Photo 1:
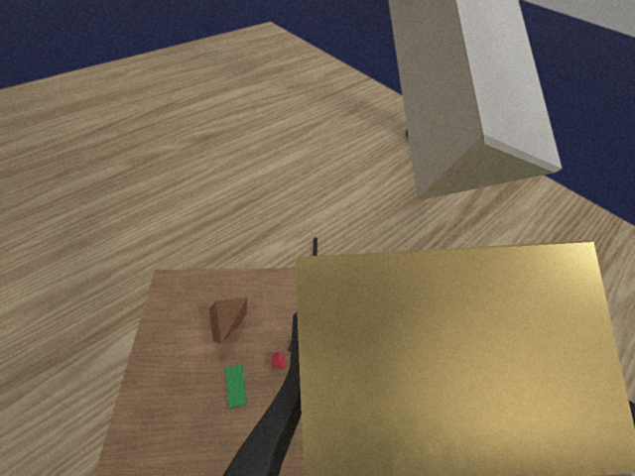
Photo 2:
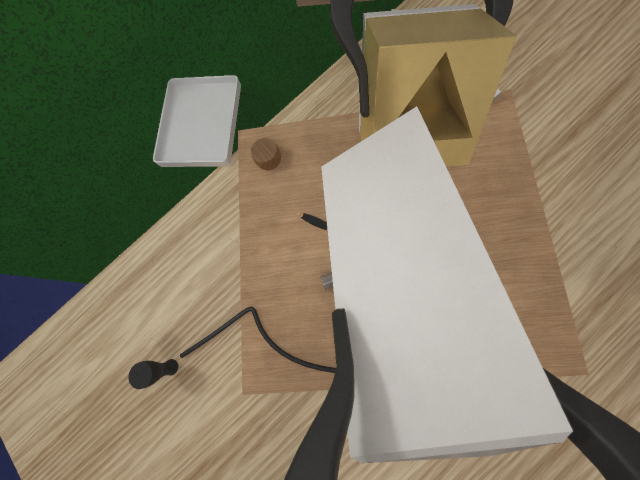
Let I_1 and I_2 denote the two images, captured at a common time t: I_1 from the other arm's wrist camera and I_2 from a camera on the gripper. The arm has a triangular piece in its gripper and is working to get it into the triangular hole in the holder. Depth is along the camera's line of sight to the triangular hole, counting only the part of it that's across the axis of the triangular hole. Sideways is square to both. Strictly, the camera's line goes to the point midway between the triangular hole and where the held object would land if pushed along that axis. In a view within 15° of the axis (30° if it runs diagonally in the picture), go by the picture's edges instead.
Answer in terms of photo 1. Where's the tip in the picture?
(484, 175)
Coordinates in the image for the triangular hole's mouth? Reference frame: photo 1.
(401, 264)
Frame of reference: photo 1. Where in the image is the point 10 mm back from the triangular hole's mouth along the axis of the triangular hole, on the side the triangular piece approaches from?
(397, 227)
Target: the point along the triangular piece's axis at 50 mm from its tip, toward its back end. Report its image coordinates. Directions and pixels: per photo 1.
(455, 31)
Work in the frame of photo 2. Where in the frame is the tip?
(379, 157)
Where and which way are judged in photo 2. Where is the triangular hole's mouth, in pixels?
(431, 115)
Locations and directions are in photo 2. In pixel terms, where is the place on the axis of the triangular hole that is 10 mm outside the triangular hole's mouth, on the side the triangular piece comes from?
(437, 127)
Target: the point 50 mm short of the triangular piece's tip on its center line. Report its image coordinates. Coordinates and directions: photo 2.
(409, 260)
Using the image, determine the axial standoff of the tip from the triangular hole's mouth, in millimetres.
24 mm
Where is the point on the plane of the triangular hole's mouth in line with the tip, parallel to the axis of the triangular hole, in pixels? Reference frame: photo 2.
(370, 125)
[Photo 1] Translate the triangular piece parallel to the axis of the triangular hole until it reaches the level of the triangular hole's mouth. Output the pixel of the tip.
(497, 259)
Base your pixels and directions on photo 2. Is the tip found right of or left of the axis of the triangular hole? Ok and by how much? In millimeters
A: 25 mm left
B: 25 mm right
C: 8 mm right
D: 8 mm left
A
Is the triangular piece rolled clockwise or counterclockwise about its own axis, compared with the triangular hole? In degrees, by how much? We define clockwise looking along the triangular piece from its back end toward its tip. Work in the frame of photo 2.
clockwise, 27 degrees
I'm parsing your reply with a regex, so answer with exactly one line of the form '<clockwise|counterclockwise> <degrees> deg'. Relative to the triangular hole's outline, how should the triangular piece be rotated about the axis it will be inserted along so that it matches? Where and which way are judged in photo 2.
counterclockwise 27 deg
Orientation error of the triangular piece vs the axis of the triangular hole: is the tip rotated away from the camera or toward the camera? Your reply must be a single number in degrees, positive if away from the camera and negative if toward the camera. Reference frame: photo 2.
-2
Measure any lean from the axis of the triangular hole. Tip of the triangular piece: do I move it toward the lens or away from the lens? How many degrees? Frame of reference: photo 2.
Away from the lens, 2°
